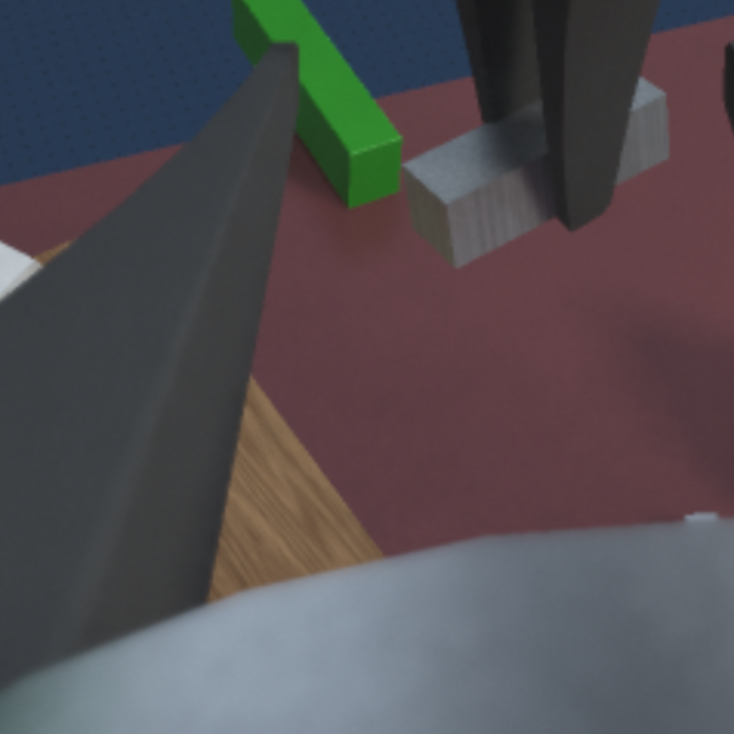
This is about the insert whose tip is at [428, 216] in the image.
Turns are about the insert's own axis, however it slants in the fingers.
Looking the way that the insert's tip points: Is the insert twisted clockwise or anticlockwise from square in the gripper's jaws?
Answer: Clockwise

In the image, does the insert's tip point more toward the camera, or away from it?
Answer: Toward
